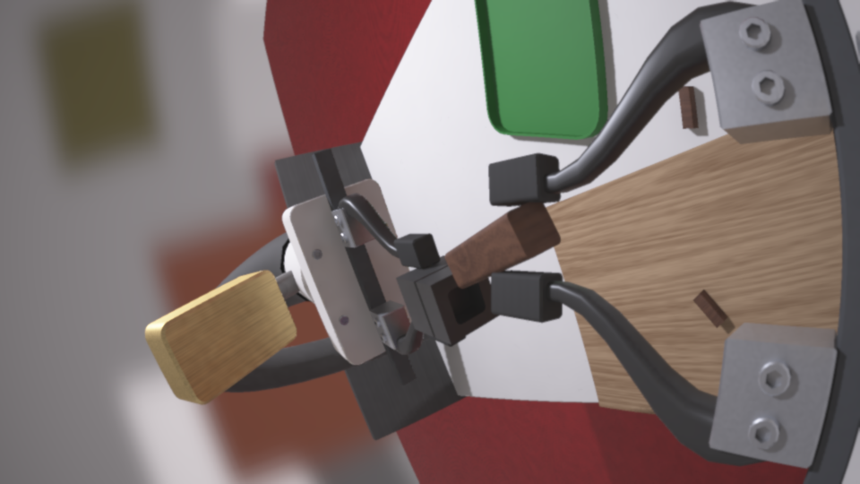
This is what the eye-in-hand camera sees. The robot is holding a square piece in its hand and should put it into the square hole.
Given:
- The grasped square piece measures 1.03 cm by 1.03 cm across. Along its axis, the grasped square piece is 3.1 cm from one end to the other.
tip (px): (467, 264)
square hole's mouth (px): (467, 301)
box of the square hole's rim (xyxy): [446, 276, 486, 326]
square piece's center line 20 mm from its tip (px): (506, 243)
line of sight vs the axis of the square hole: 35 degrees
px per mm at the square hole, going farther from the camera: 2.9
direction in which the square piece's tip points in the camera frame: [-0.35, 0.28, 0.89]
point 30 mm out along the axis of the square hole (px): (542, 319)
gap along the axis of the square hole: 4.2 mm
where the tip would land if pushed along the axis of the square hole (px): (458, 264)
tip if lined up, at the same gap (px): (476, 303)

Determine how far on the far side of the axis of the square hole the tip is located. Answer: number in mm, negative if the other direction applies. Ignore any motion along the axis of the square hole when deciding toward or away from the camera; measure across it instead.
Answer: -5.0

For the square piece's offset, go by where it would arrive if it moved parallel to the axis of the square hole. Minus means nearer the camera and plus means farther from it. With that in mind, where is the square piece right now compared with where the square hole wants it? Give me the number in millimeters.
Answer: -5.0 mm

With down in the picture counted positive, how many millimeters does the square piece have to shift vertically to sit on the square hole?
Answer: 9.8 mm

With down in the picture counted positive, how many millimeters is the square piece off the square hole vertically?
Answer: -9.8 mm

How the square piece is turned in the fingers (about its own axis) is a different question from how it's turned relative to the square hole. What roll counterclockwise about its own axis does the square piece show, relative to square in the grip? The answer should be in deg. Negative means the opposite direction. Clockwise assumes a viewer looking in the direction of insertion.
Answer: 19

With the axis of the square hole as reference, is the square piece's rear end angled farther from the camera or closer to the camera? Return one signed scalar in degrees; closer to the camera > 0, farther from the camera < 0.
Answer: 10

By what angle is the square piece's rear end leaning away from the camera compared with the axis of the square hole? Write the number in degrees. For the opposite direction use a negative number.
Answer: -10

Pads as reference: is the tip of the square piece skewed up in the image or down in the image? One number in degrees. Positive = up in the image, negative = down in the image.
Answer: -16
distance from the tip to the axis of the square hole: 11.0 mm
